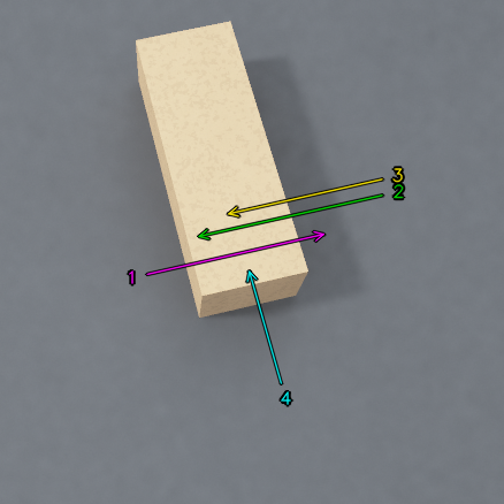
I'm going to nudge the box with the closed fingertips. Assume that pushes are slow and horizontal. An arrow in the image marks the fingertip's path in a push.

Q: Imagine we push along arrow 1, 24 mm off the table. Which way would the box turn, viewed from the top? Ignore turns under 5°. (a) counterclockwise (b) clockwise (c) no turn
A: a
